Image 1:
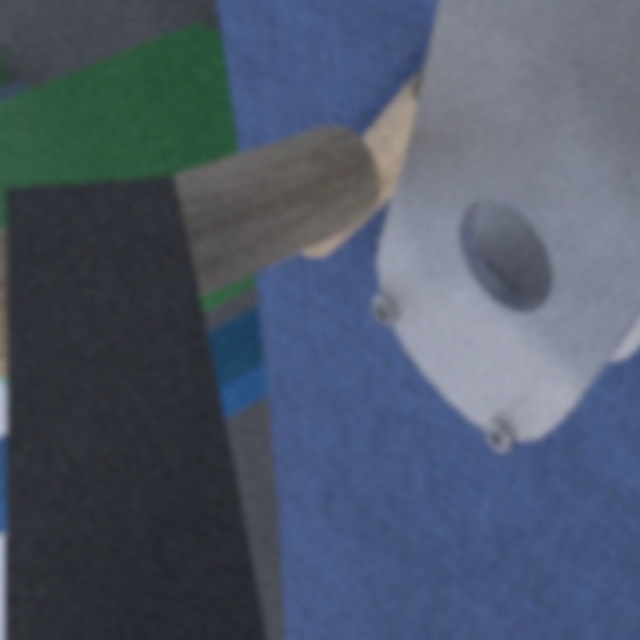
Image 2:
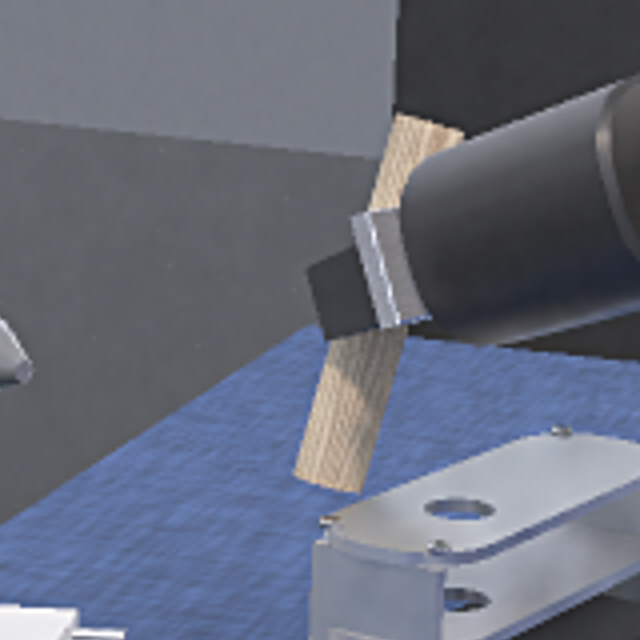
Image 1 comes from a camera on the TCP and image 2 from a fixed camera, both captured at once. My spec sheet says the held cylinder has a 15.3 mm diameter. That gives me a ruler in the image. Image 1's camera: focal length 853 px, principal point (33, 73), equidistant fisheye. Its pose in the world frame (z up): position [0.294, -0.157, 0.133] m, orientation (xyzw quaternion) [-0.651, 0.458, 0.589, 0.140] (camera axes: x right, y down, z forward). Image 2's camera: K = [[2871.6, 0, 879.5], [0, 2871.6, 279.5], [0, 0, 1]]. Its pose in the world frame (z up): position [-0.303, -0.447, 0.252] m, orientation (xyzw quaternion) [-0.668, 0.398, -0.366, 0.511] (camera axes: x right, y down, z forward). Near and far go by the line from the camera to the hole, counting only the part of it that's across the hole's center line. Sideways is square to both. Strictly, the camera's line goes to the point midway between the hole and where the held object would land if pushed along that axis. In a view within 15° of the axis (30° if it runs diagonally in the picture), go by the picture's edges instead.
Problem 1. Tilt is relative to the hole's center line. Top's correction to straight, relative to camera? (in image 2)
11° toward the camera.
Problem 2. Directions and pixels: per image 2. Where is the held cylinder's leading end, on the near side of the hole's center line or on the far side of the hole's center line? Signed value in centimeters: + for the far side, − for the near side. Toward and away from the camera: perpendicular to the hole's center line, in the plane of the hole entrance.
+0.79
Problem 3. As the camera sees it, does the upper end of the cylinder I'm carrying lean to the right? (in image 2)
Yes
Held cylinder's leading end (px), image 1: (339, 176)
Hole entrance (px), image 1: (504, 257)
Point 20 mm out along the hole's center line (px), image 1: (388, 339)
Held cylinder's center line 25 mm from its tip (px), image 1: (214, 225)
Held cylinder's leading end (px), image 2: (327, 483)
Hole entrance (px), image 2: (459, 509)
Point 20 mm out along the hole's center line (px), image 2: (464, 420)
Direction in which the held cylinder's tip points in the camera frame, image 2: [-0.27, 0.96, -0.02]
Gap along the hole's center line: 0.24 cm
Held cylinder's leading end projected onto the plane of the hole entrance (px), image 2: (327, 494)
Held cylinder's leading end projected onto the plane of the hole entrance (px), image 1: (351, 169)
